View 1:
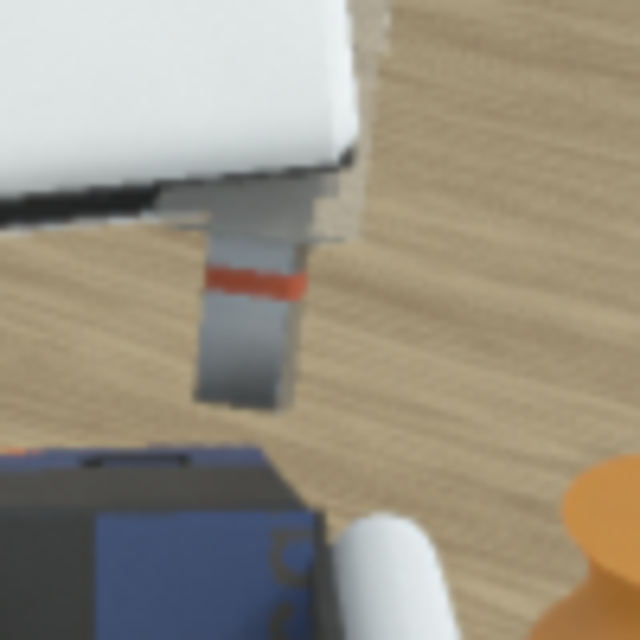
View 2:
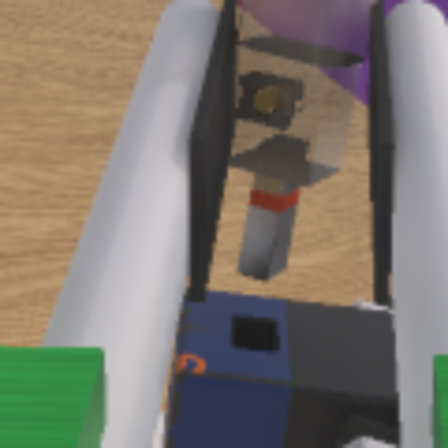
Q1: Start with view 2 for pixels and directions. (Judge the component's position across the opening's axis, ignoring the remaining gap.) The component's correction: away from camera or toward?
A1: Toward the camera.
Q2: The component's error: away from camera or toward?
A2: Away from the camera.
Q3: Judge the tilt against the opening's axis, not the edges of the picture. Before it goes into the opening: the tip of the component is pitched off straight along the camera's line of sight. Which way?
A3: Toward the lens
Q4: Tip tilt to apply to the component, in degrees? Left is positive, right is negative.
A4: -2°
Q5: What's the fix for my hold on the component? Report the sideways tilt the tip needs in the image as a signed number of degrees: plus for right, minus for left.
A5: 2°
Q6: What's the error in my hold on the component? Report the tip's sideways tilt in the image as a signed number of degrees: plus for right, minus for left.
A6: -2°
